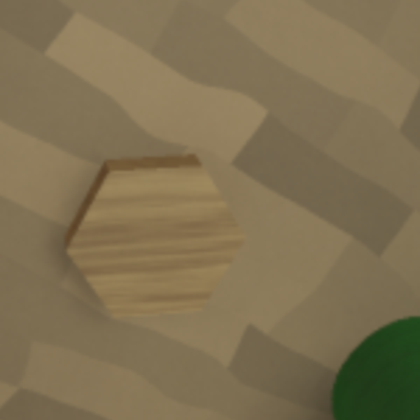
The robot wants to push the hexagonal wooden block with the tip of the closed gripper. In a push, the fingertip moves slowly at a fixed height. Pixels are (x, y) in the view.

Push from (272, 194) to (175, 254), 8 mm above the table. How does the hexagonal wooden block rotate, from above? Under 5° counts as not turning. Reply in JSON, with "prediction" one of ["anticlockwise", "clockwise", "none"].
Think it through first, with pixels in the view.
In the view, it goes mostly left.
The center of mass is at (154, 237).
The push's line passes below the center of mass.
Pushing left, below the center of mass, turns it clockwise.
Answer: {"prediction": "clockwise"}
